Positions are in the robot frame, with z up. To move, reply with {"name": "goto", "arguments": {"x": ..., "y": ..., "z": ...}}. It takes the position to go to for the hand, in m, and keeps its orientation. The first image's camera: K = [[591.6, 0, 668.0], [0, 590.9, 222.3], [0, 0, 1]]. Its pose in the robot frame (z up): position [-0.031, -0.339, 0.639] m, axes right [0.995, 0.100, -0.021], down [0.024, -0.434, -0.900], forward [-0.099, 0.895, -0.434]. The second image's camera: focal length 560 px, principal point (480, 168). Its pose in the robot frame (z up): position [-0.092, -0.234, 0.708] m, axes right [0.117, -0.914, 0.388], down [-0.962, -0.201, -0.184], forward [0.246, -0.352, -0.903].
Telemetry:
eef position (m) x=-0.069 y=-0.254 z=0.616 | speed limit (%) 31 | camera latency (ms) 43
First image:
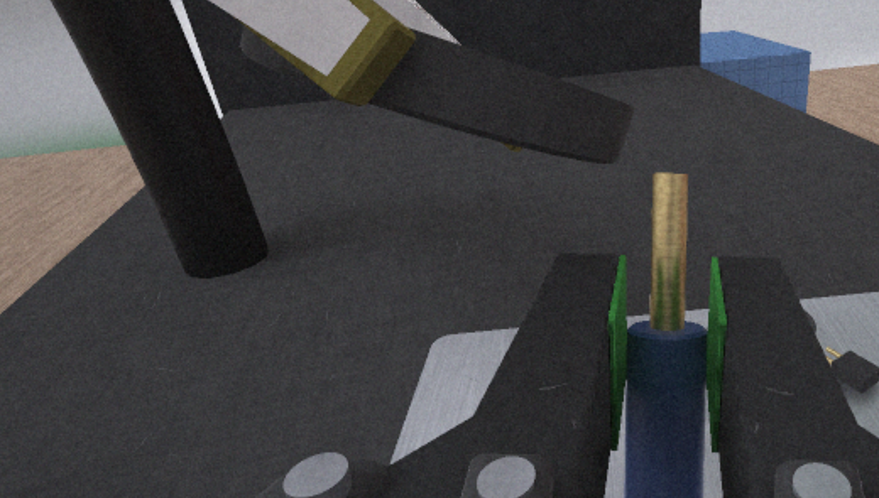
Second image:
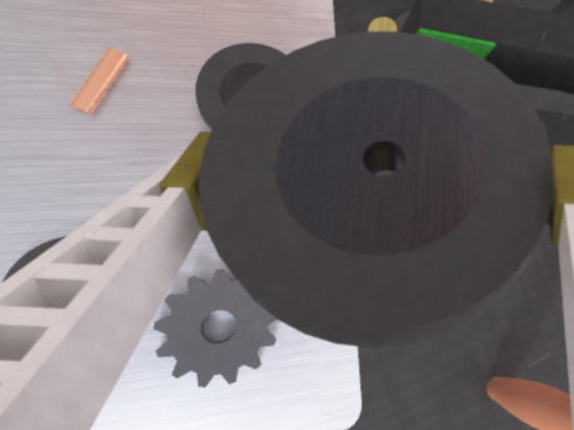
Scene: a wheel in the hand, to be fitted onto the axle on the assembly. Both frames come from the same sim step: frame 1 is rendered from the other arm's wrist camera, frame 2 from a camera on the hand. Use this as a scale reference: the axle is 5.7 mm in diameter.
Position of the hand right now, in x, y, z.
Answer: x=-0.069 y=-0.254 z=0.616

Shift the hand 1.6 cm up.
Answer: {"name": "goto", "arguments": {"x": -0.069, "y": -0.254, "z": 0.632}}
